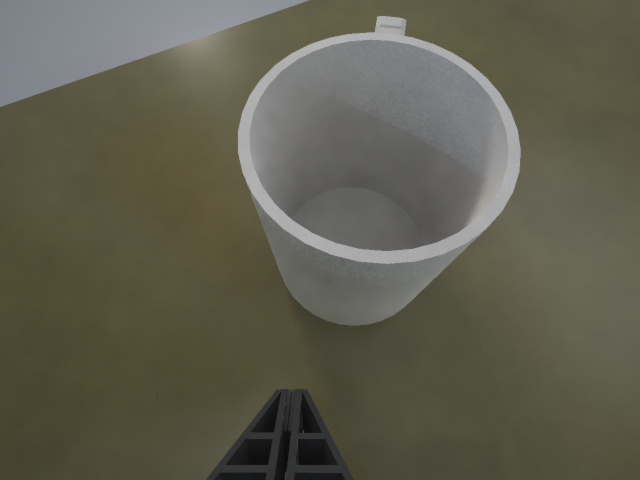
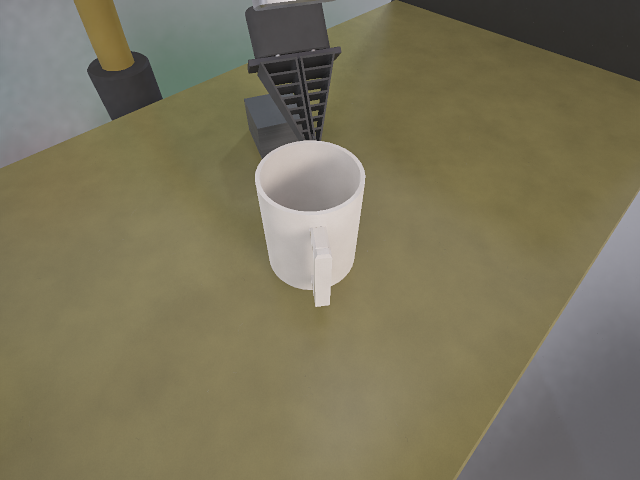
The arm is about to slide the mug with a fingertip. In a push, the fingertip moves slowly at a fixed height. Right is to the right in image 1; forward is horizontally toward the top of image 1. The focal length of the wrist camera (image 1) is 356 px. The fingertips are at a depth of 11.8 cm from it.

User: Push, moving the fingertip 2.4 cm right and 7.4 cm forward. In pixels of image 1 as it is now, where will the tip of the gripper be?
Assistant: [356, 209]

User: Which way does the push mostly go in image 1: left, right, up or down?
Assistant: up

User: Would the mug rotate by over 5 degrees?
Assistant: No.

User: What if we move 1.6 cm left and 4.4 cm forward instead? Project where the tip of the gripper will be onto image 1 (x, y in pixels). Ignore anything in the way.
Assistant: [254, 281]

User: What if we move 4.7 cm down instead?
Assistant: [300, 402]

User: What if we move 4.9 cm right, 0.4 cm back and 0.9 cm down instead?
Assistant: [435, 419]

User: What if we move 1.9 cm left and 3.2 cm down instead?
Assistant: [254, 403]

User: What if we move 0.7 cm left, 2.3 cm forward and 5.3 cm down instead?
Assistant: [288, 351]

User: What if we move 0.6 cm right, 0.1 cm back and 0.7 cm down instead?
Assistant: [311, 411]

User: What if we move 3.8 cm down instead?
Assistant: [299, 403]
